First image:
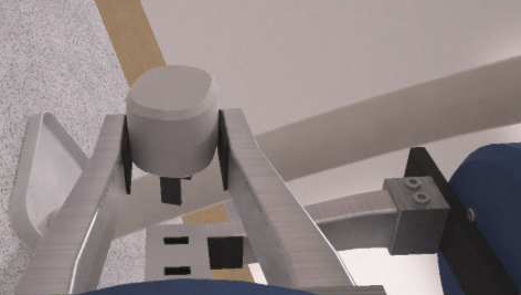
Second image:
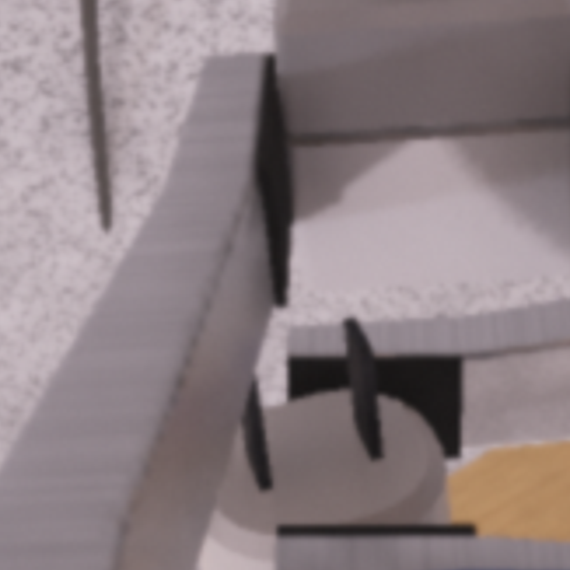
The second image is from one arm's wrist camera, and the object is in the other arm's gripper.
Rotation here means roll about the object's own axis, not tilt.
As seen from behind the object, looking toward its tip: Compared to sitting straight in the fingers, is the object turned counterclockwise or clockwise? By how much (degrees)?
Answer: 17 deg clockwise
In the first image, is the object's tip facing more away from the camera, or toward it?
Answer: away
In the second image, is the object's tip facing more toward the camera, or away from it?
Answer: toward
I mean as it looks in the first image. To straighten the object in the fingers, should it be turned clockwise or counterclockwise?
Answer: counterclockwise
